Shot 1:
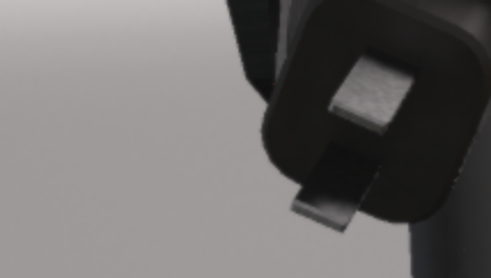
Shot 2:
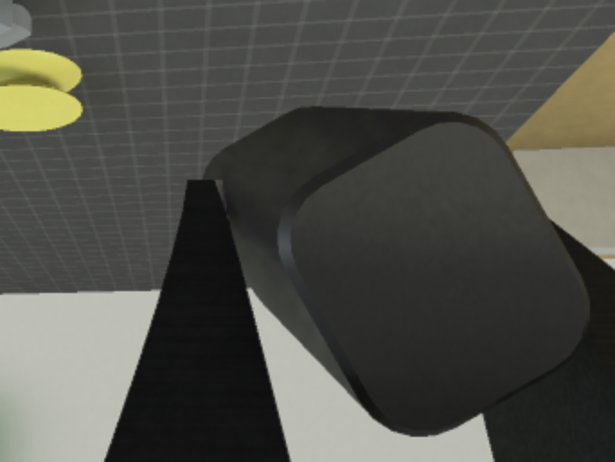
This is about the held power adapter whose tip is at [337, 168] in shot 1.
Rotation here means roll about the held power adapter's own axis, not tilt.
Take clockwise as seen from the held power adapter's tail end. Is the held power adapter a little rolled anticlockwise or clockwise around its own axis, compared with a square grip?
Anticlockwise
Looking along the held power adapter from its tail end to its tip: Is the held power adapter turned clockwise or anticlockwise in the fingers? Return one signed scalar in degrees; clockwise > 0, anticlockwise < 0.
-30
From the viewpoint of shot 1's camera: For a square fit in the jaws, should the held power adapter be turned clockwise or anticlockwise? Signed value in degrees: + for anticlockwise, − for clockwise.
30
